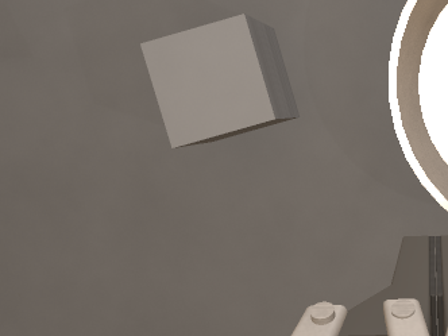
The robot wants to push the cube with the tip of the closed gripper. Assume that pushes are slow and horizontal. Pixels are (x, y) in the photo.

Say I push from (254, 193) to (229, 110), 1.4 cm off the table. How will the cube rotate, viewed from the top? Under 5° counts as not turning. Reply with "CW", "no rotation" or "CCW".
CW
